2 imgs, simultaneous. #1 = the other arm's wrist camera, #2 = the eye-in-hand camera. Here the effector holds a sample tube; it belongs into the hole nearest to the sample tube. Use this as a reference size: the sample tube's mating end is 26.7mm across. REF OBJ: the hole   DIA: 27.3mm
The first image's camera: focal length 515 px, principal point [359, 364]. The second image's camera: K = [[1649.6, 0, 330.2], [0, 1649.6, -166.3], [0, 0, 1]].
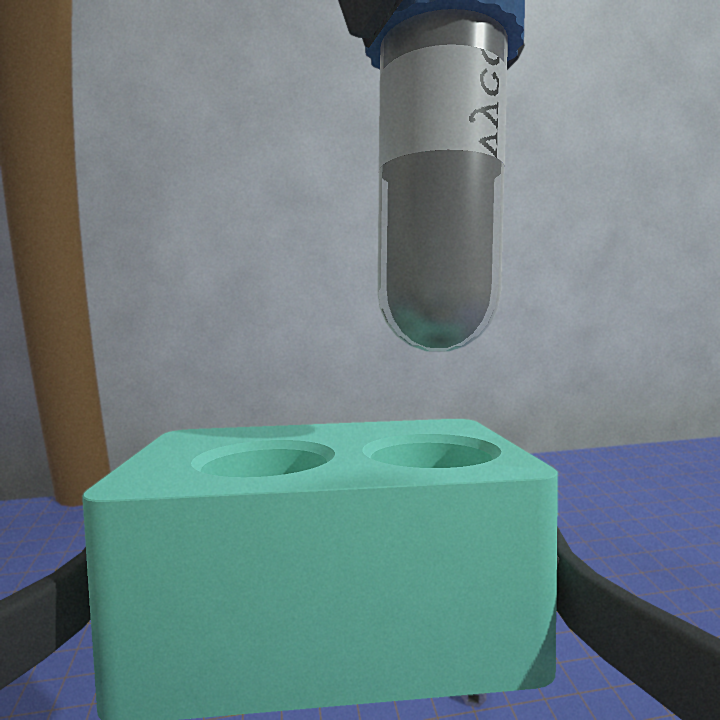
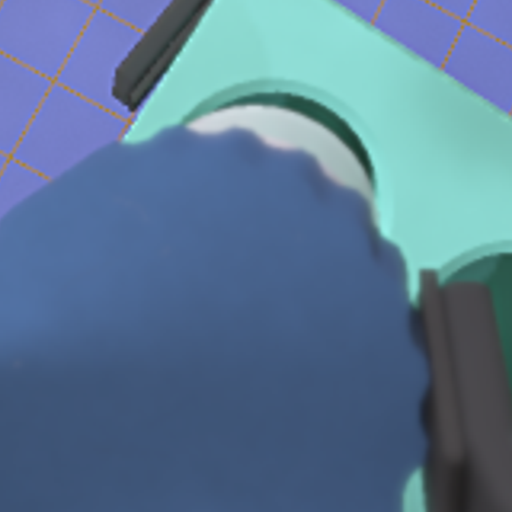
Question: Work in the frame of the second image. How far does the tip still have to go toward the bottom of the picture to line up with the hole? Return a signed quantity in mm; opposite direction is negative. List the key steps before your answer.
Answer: Tip at [263, 213], hole at [272, 201]
Gap along the axis ≈ 22.2 mm
Pushed straight in, it lands at [268, 186]
Its miss has a component of 14.7 px toward the top of the picture
Scale that way ≈ 7.99 px/mm
Offset = 14.7 / 7.99 = 1.8 mm
Final answer: +1.8
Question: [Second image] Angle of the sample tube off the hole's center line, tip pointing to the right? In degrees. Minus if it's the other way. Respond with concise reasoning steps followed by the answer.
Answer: Tip at [263, 213]
50 mm back along its center line: [219, 308]
If it were straight, that would be at [245, 307]
The difference has a component of 25.7 px to the left
At about 12.01 px/mm, that's 25.7 / 12.01 = 2.1 mm
Its rear end leans asin(2.1 / 50) = 2° that way, so its tip points to the right
Final answer: +2
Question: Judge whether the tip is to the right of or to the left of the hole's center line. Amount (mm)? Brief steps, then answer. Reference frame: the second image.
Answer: Tip at [263, 213], hole at [272, 201]
Gap along the axis ≈ 22.2 mm
Pushed straight in, it lands at [268, 186]
Its miss has a component of 3.9 px to the left
Scale that way ≈ 7.88 px/mm
Offset = 3.9 / 7.88 = 0.5 mm
Final answer: 0.5 mm left
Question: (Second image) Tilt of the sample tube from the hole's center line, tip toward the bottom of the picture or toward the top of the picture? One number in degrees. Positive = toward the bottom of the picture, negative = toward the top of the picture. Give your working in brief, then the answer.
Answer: Tip at [263, 213]
50 mm back along its center line: [219, 308]
If it were straight, that would be at [245, 307]
The difference has a component of 0.7 px toward the bottom of the picture
At about 12.23 px/mm, that's 0.7 / 12.23 = 0.1 mm
Its rear end leans asin(0.1 / 50) = 0° that way
Final answer: 0
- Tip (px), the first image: [437, 351]
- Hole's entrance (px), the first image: [430, 448]
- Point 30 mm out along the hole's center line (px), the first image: [429, 315]
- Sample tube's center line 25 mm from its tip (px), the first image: [439, 236]
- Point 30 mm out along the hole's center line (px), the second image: [265, 242]
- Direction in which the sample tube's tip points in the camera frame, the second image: [0.03, 0.07, 1.00]
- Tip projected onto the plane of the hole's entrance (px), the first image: [438, 449]
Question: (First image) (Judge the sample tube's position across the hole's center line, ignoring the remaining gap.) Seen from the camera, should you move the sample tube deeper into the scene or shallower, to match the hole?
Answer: Deeper
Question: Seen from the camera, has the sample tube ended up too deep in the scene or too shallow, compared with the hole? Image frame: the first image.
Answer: Too shallow
